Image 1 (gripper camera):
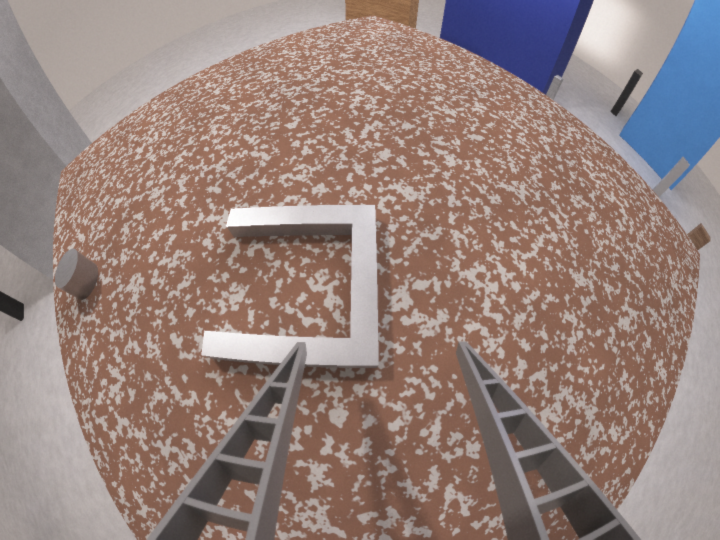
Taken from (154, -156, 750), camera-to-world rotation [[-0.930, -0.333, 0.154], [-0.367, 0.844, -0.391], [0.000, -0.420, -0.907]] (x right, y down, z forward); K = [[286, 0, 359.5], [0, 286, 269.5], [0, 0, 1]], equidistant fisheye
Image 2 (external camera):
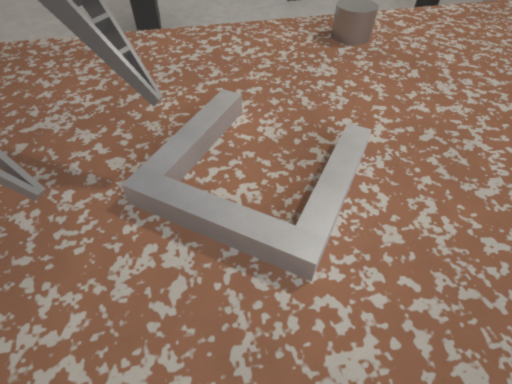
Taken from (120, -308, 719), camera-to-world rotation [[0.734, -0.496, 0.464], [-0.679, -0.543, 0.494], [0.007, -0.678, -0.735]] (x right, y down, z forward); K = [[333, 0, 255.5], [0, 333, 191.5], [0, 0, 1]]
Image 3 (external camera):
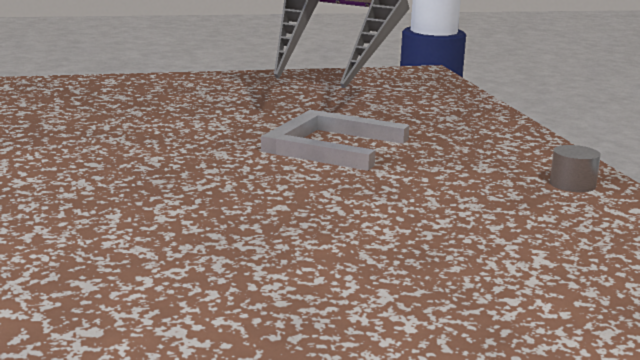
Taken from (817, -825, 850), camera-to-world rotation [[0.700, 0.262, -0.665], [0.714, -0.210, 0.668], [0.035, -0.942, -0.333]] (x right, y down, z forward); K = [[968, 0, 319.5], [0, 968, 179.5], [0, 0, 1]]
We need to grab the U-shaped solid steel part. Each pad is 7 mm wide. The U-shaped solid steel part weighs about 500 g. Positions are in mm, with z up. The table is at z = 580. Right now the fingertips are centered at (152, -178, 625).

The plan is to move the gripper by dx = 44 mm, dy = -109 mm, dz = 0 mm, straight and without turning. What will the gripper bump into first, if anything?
Nothing

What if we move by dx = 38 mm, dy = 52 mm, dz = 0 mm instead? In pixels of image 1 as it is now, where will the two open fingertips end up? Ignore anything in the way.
(194, 409) and (336, 427)

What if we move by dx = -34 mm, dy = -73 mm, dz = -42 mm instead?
(413, 273) and (505, 274)
